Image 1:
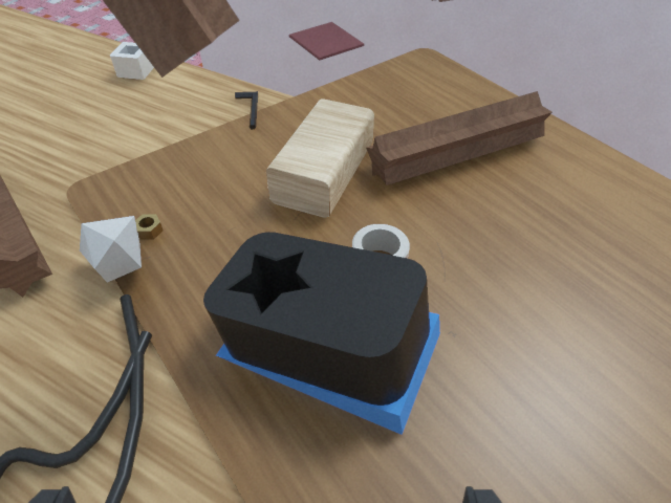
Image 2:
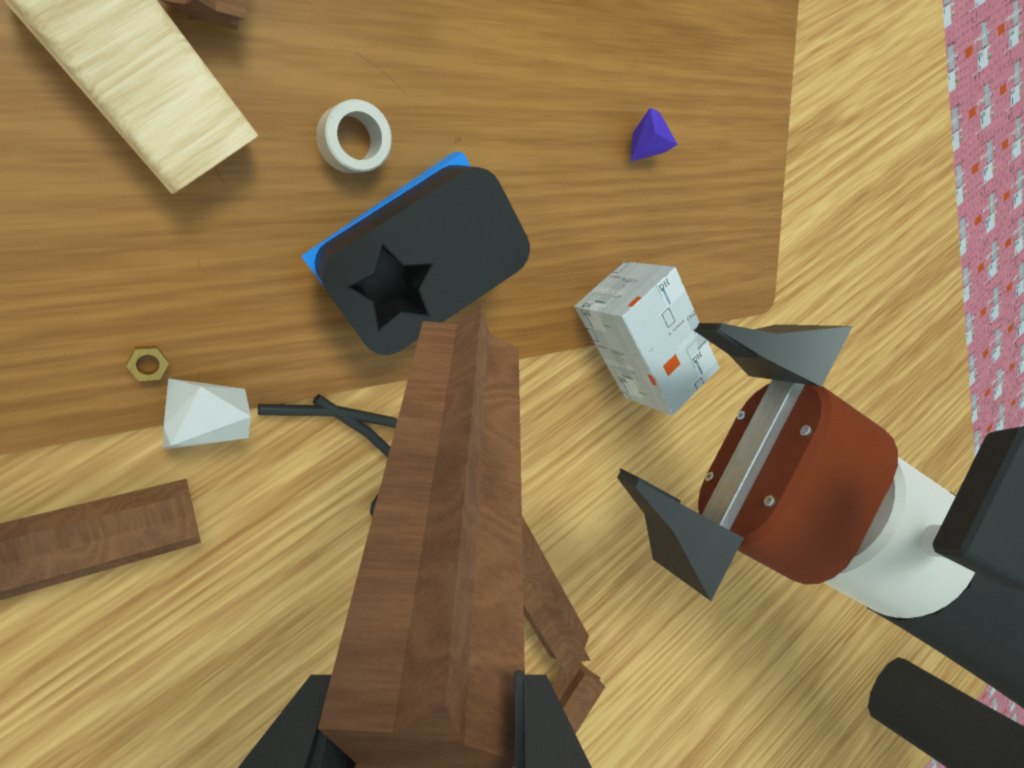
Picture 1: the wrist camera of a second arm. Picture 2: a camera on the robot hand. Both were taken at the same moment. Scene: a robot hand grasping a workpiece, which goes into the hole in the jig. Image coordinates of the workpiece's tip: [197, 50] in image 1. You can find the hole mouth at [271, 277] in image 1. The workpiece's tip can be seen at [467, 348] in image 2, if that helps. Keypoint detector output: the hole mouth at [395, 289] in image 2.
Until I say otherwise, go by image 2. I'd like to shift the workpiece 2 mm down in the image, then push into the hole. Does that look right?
No. Swing the workpiece's tail end 21° right and 12° up in the image, pivoting on its tip. Twist it 27° counterclockwise, as seen from its tail end. Then make that move, and push it straight in.
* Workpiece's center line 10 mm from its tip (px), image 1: [174, 18]
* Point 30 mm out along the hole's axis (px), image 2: [411, 305]
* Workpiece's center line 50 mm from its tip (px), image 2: [453, 459]
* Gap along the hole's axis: 95 mm
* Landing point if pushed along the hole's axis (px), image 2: [397, 283]
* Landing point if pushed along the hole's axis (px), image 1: [277, 275]
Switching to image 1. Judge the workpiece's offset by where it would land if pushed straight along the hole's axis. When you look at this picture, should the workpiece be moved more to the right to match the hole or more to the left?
left
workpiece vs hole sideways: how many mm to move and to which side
3 mm, left
